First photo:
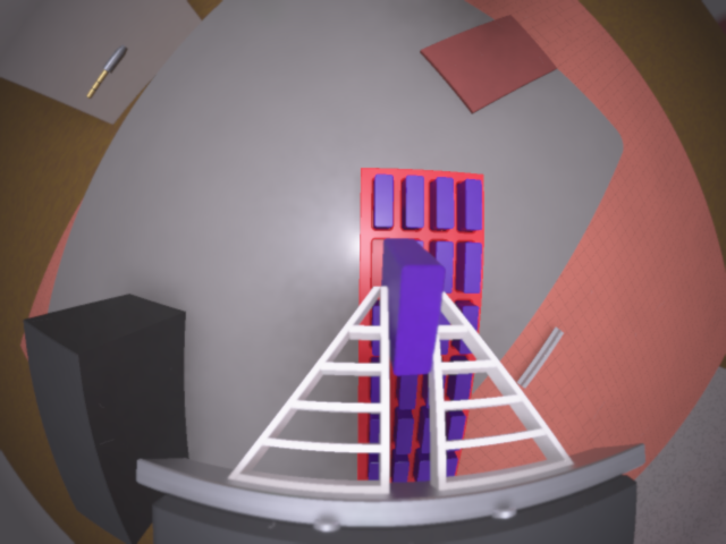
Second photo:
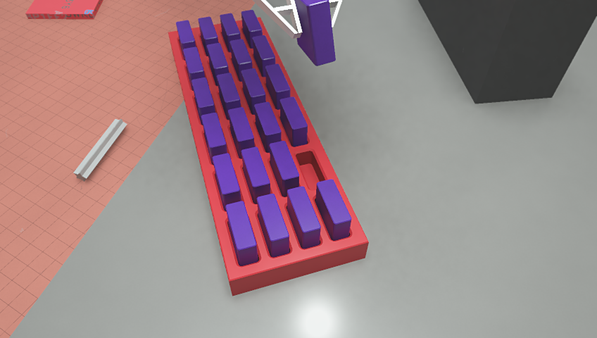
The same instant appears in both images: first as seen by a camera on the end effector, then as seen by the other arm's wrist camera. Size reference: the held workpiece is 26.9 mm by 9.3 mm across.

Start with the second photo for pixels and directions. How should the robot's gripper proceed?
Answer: Tilt the held workpiece's rear end 10.0° right and 11.0° to the near side, pivoting on its leading end. Then push it straight in.
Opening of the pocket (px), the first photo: (381, 265)
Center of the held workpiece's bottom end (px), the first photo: (396, 283)
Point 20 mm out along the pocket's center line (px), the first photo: (384, 267)
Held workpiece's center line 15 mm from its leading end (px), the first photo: (408, 305)
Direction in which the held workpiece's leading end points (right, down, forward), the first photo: [-0.08, -0.32, 0.94]
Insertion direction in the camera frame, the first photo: [0.01, -0.09, 1.00]
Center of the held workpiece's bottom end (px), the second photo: (315, 52)
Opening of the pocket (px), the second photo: (311, 168)
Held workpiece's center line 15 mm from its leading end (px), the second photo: (311, 18)
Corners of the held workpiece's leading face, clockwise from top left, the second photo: (297, 44), (316, 38), (336, 61), (315, 67)
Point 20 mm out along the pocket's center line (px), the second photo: (312, 144)
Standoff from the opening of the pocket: 78 mm
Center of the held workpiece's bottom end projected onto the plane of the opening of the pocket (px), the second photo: (310, 168)
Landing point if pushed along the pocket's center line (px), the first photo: (382, 265)
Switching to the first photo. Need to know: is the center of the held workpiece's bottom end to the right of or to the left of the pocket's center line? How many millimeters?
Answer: 0 mm
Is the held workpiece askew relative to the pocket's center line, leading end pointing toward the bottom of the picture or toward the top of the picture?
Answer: Up
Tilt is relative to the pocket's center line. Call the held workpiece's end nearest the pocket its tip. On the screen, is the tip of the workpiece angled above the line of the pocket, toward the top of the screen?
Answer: Yes
